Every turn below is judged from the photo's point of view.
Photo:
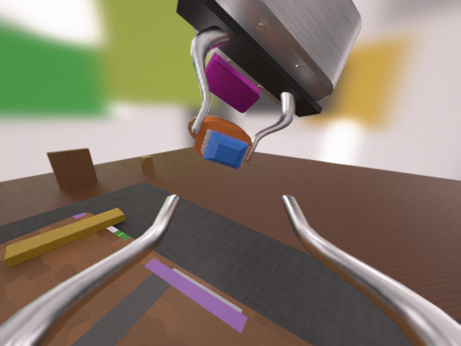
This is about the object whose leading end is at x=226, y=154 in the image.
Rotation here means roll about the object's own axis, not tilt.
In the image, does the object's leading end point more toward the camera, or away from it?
toward
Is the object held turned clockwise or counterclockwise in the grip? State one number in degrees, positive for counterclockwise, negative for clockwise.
12
